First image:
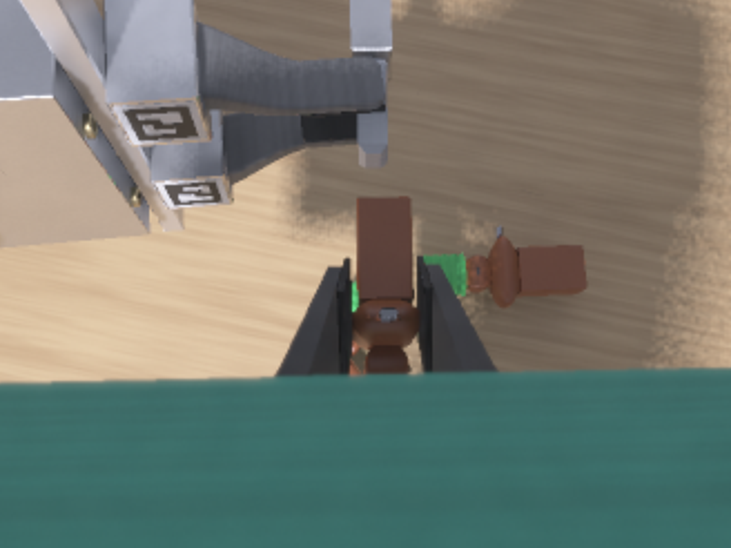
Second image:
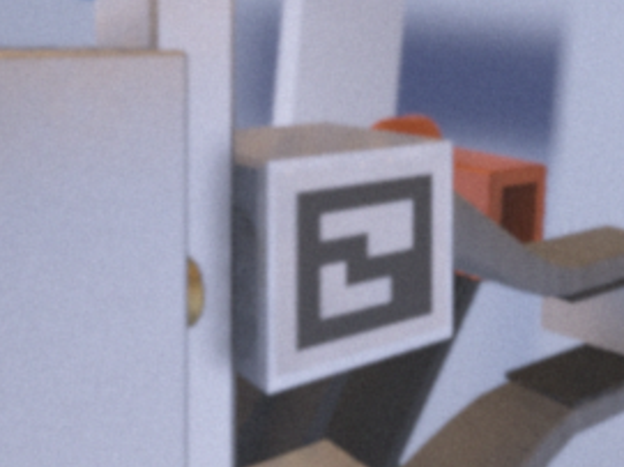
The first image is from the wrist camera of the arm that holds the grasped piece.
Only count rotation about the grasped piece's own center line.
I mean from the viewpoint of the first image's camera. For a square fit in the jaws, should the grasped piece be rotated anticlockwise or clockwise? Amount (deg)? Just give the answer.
anticlockwise, 3°
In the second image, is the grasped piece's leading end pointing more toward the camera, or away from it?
toward
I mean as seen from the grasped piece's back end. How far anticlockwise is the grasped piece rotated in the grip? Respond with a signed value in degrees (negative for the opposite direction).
-3
